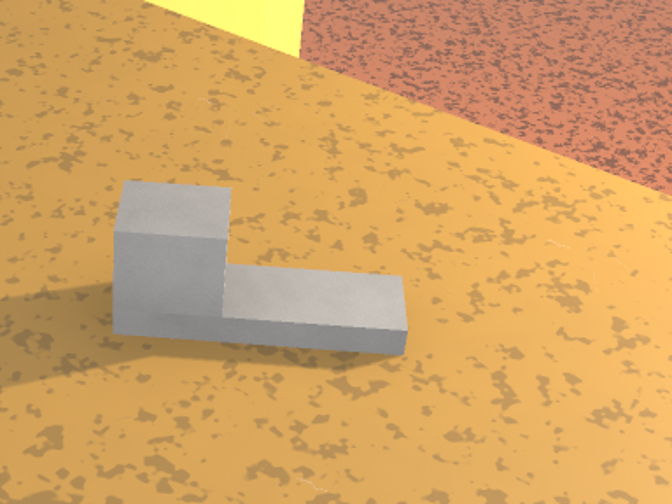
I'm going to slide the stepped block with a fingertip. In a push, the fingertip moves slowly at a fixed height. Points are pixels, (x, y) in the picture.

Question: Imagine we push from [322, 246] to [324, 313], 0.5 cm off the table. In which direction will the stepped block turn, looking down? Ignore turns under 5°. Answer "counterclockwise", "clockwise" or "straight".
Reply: clockwise
